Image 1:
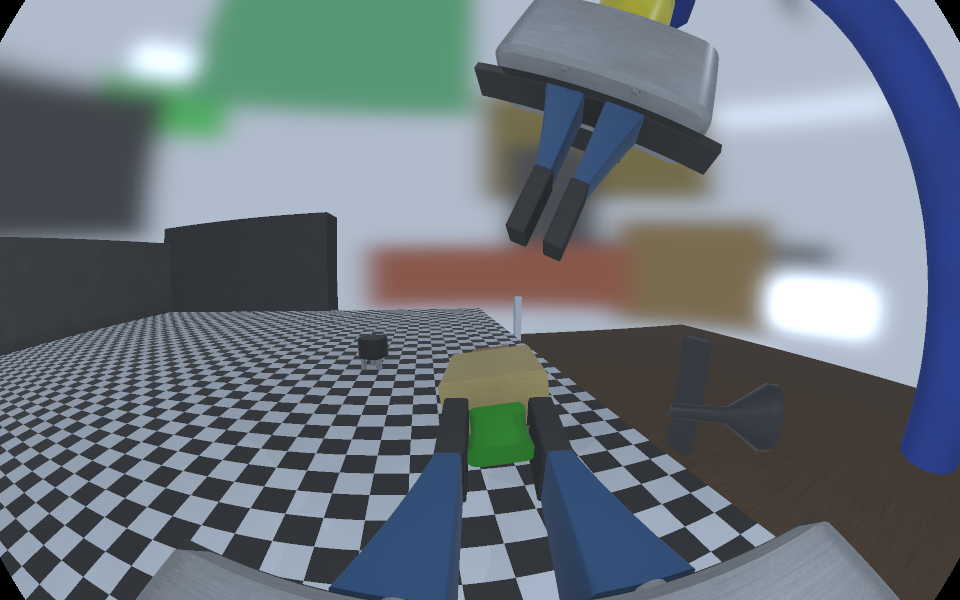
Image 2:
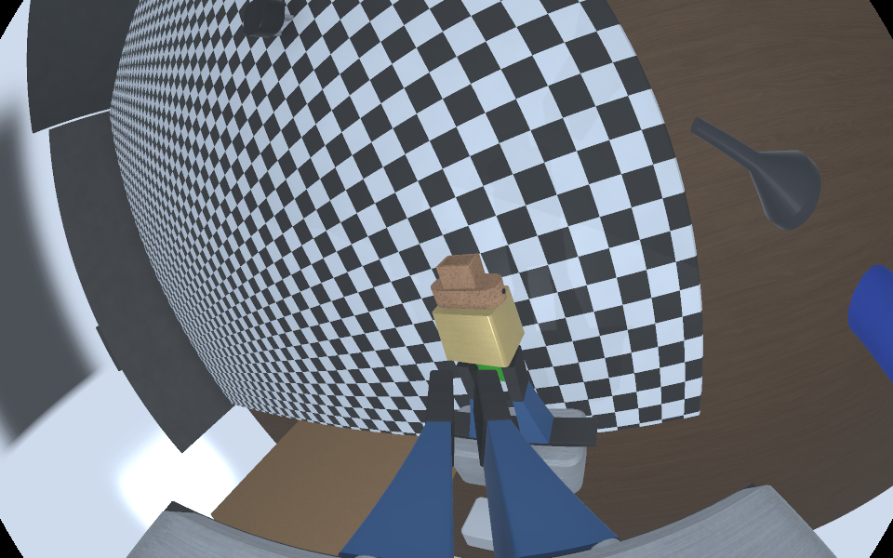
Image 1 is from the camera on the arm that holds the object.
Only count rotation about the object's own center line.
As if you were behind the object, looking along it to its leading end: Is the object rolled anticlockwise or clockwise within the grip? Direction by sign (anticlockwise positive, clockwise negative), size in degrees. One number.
8
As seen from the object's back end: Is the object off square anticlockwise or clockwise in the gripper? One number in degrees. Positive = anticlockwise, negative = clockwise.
8
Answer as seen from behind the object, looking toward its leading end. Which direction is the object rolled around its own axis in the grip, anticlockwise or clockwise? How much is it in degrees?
Anticlockwise, 8 degrees
